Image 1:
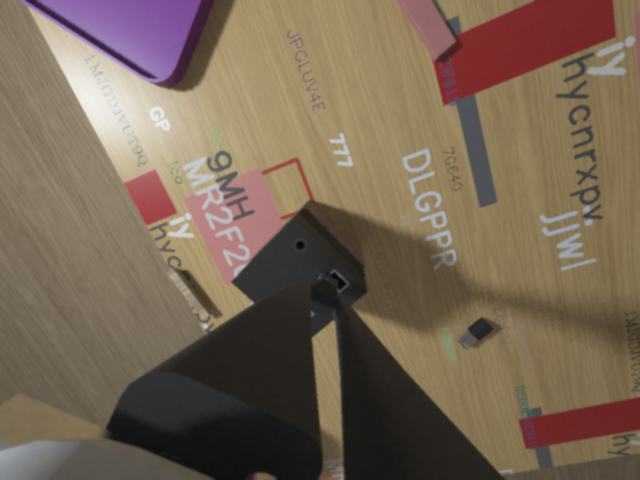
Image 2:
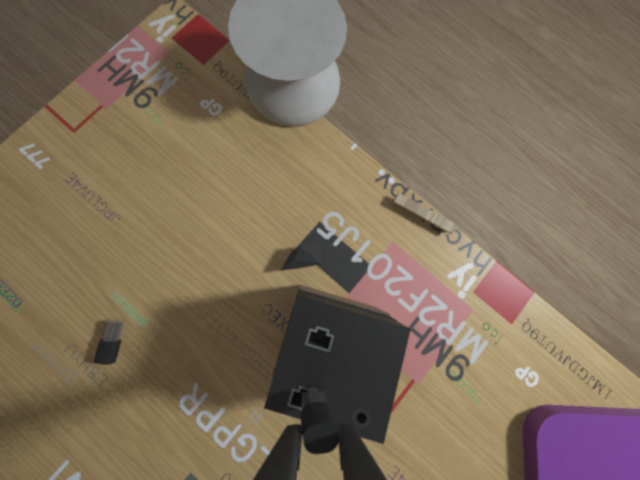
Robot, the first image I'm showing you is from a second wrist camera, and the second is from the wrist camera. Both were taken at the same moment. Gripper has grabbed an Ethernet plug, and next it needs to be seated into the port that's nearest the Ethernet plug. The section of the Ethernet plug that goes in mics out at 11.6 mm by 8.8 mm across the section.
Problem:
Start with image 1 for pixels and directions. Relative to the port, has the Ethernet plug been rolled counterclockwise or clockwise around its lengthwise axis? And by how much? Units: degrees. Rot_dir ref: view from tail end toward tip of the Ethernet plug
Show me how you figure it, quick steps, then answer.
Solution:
Across its tip, its midline runs from (320, 276) to (335, 285)
Matched to the port, that would run from (321, 274) to (334, 287)
So it's rolled about 17° counterclockwise
So: 17 degrees counterclockwise
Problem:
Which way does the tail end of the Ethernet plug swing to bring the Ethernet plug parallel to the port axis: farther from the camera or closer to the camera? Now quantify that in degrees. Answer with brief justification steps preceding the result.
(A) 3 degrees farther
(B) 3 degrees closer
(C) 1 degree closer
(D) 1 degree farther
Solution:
If it were straight, the Ethernet plug would be seen about 25° from end-on
It's seen about 22° from end-on
Its tail end leans 25 - 22 = 3° closer to the camera, so its tip points farther from the camera
So: A
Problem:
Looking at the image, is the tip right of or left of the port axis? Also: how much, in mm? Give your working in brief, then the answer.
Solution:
Tip at (328, 280), port at (337, 281)
Gap along the axis ≈ 1.7 mm
Pushed straight in, it lands at (328, 279)
Its miss has a component of 9.0 px left
Scale that way ≈ 1.56 px/mm
Offset = 9.0 / 1.56 = 5.8 mm
So: 5.8 mm left
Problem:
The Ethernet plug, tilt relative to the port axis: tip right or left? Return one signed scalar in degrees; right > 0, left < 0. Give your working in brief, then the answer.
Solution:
Tip at (328, 280)
30 mm back along its center line: (320, 300)
If it were straight, that would be at (325, 304)
The difference has a component of 4.6 px left
At about 1.91 px/mm, that's 4.6 / 1.91 = 2.4 mm
Its tail end leans asin(2.4 / 30) = 5° that way, so its tip points right
So: 5
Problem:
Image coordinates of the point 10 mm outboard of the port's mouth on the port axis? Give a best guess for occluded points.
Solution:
(336, 288)
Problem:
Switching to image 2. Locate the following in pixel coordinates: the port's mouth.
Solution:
(302, 400)
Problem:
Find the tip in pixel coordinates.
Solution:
(312, 398)
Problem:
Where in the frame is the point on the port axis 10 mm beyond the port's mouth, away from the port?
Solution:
(301, 410)
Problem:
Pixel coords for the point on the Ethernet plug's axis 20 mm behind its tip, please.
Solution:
(317, 420)
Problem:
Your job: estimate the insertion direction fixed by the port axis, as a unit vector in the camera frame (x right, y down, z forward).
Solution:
[-0.04, 0.13, 0.99]
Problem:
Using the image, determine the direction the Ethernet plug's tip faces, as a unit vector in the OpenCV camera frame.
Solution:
[-0.14, 0.11, 0.99]
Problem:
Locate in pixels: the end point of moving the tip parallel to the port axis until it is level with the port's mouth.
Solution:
(312, 396)
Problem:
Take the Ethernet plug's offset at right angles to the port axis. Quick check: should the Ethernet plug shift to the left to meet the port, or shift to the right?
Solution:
It should shift to the left.
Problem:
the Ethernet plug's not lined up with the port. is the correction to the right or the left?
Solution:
to the left
